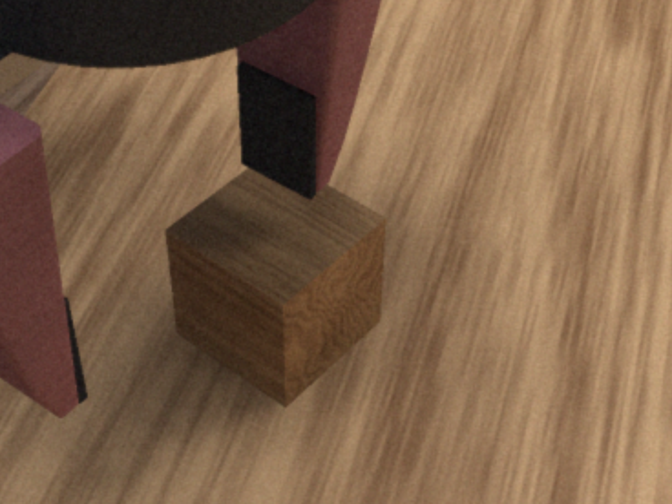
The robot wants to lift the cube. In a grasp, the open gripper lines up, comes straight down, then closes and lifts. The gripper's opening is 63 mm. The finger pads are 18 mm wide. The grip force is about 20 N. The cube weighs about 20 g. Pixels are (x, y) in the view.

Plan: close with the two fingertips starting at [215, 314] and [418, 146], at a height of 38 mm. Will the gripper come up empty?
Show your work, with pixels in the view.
Way in: clear.
Between the pads: nothing. They close 6 mm short of it.
Answer: Yes
